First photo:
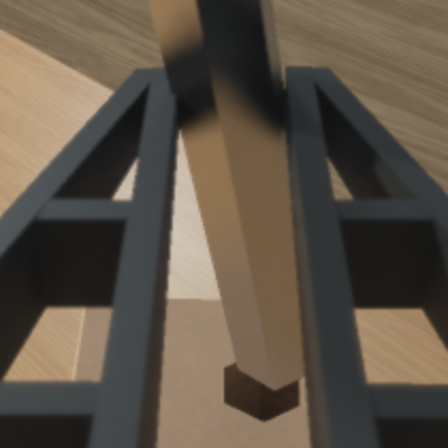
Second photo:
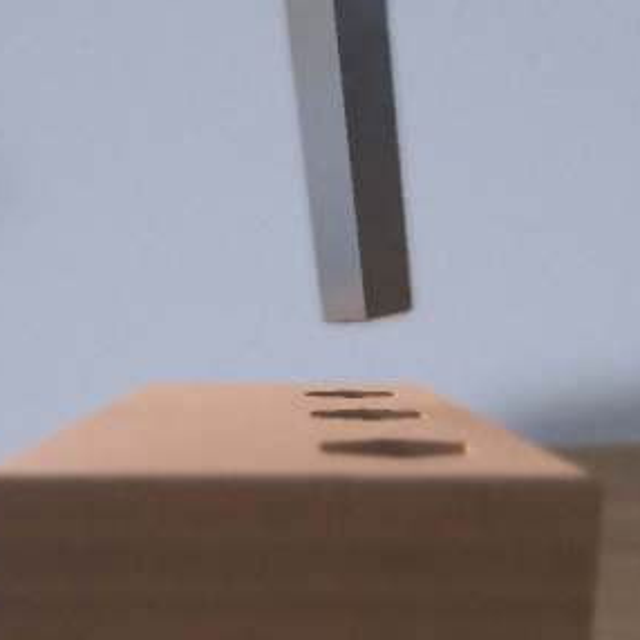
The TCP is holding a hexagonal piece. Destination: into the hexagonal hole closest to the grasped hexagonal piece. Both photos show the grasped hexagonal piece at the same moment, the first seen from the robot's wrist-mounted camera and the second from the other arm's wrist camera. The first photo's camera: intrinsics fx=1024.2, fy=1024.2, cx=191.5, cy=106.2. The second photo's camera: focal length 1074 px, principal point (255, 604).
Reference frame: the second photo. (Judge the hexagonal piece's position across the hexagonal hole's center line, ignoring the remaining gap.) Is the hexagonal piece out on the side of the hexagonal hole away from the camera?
No
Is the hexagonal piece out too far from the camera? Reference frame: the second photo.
No
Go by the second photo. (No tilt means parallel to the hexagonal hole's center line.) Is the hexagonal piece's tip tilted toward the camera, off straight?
No.
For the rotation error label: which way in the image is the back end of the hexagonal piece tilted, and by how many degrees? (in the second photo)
Left, 7°
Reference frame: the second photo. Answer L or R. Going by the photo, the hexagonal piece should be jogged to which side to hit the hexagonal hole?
L
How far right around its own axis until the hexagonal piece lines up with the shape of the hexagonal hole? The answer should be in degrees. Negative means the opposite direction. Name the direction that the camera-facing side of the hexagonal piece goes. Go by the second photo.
7
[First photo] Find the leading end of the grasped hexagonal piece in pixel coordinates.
(278, 352)
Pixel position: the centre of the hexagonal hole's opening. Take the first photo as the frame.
(263, 385)
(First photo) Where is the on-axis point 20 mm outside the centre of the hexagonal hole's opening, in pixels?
(267, 269)
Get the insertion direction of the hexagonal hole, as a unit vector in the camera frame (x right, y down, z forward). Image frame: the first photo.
[0.02, 0.82, 0.57]
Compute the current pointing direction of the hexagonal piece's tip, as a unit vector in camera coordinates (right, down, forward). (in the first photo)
[0.16, 0.71, 0.68]
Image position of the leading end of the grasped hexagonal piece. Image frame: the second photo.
(368, 313)
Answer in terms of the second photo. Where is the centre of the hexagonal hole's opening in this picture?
(350, 394)
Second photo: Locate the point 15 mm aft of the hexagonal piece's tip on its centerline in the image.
(352, 158)
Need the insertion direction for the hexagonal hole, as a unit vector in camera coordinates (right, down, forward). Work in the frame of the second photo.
[0.00, 0.97, 0.26]
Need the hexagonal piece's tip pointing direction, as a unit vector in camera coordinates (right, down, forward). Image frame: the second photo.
[0.15, 0.90, 0.41]
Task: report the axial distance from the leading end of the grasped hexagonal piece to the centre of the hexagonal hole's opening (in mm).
8.4
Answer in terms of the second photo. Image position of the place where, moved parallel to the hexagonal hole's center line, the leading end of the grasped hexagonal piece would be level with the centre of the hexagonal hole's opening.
(366, 395)
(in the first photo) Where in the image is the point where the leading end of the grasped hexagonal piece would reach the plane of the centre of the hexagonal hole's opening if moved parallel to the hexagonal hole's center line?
(276, 398)
